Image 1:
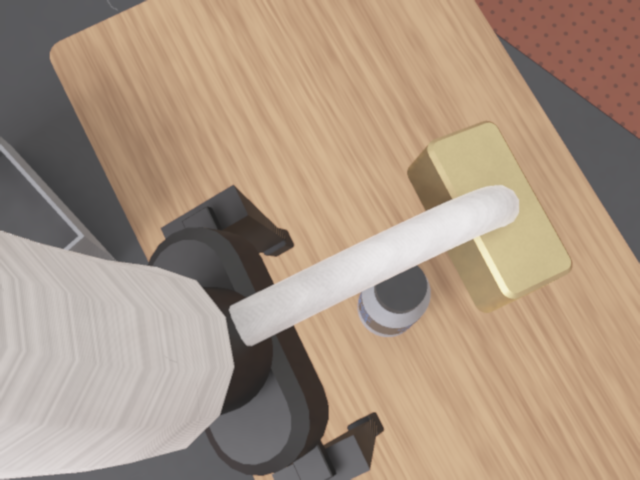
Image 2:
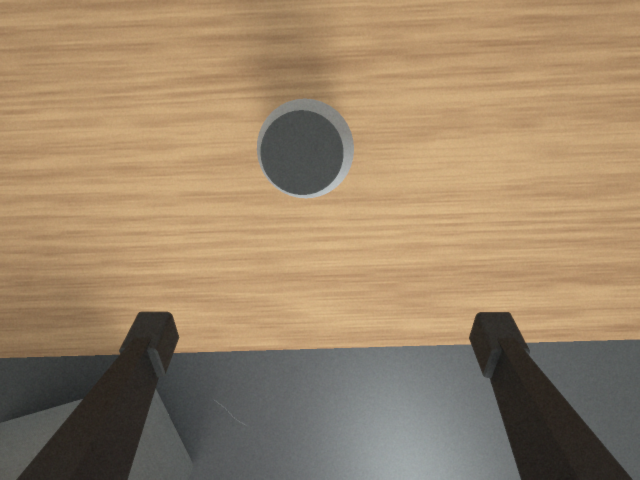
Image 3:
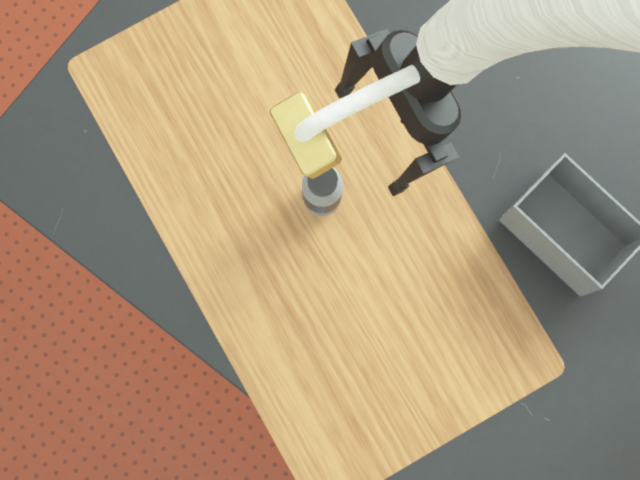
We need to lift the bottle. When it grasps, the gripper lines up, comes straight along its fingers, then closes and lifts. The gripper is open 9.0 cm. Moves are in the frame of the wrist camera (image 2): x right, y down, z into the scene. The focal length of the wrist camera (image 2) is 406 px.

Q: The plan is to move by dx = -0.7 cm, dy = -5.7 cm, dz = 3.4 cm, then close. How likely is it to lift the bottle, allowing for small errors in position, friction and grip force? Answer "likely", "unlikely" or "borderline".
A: likely

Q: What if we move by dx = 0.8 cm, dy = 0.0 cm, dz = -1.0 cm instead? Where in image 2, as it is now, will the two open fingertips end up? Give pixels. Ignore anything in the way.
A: (190, 333) and (512, 333)

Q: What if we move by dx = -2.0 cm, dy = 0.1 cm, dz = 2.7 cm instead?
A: (148, 311) and (390, 311)

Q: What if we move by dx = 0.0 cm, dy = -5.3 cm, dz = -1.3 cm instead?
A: (159, 142) and (489, 141)

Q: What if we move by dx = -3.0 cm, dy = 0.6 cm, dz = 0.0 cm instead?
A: (77, 345) and (371, 346)

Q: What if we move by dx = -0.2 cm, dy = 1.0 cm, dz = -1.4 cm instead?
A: (150, 372) and (481, 373)

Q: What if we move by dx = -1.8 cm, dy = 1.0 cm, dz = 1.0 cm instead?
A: (133, 348) and (405, 348)

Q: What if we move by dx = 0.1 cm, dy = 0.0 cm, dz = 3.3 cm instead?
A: (208, 307) and (441, 307)

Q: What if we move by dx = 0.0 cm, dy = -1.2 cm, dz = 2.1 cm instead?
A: (196, 280) and (450, 280)
